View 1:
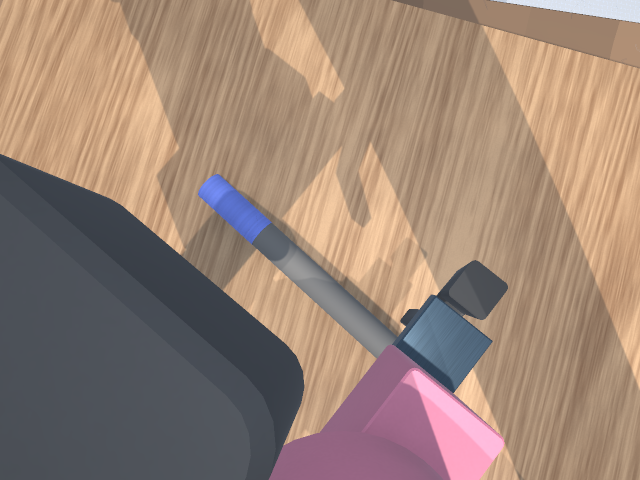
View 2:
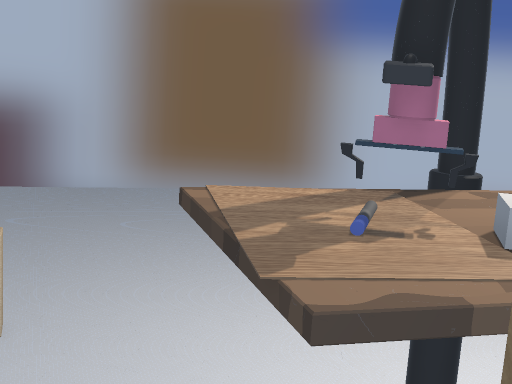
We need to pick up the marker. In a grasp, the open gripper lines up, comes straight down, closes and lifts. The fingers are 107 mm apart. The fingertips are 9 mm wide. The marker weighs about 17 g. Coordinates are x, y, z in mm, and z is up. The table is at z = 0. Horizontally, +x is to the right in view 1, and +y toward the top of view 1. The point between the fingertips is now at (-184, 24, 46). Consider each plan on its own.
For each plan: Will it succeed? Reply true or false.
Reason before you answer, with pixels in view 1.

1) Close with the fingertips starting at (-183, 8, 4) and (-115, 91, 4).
Open fingertips: (330, 425) and (452, 270)
Their height above the table: 4 mm
Way in: clear.
The fingers overlap it by 12 mm from their tips.
Width at the pads: 15 mm
Once gripped, the pads press on it head-on.
Weight: about 17 g
Center of mass: (302, 270), 64 mm horizontally from the middle of where it's gripped
The pads can hold that.
Answer: true

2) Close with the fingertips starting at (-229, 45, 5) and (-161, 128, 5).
Open fingertips: (244, 355) and (369, 204)
Their height above the table: 5 mm
Way in: clear.
The fingers overlap it by 11 mm from their tips.
Width at the pads: 15 mm
Once gripped, the pads press on it head-on.
Weight: about 17 g
Center of mass: (302, 270), 5 mm horizontally from the middle of where it's gripped
The pads can hold that.
Answer: true
